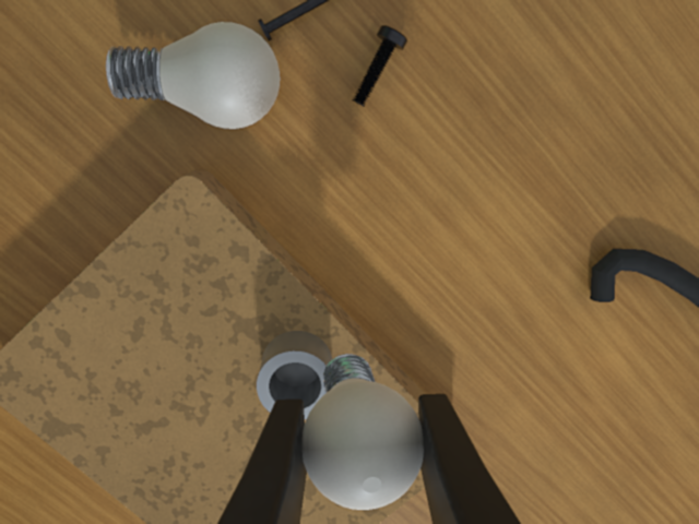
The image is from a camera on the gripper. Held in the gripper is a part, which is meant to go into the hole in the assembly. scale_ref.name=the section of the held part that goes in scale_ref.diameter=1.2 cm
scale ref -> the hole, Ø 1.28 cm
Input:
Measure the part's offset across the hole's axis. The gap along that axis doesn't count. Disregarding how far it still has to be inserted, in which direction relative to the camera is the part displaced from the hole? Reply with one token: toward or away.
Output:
toward

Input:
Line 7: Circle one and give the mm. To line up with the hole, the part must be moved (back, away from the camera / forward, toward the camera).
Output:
Back, away from the camera, 4.1 mm

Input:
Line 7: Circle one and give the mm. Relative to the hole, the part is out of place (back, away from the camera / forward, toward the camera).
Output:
Forward, toward the camera, 4.1 mm

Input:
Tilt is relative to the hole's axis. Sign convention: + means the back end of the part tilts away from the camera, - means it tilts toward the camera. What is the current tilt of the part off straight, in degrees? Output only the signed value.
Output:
+3

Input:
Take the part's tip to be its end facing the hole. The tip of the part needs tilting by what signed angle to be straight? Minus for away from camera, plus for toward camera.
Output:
-3°

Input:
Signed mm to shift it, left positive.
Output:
12.5 mm

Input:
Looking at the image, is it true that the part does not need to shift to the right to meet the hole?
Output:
Yes

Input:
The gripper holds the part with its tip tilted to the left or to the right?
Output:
The tip is tilted to the left.
